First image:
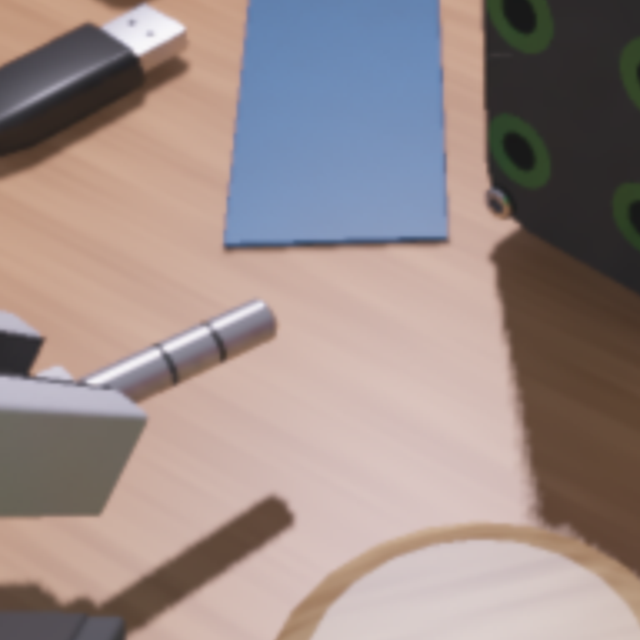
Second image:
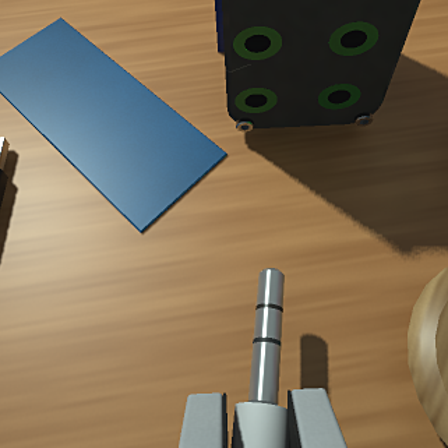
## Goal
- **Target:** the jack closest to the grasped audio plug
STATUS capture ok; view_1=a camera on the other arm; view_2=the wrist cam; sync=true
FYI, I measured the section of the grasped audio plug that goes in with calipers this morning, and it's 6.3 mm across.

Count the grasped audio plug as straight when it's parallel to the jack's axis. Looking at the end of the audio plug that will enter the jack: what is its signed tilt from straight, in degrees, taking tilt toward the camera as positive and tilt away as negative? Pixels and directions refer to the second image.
-5°
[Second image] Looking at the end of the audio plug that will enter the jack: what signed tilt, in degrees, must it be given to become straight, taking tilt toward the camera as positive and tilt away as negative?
5°
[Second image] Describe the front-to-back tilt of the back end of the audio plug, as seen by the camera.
Leaning toward the camera
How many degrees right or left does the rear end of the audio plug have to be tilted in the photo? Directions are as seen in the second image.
8° right.
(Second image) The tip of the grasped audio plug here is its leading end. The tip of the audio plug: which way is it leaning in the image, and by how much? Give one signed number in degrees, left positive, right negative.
-8°
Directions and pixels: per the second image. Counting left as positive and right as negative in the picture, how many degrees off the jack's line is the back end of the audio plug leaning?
8°
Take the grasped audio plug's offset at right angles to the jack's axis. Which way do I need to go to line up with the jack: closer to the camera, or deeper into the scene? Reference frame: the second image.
Deeper into the scene.
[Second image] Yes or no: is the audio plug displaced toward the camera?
Yes
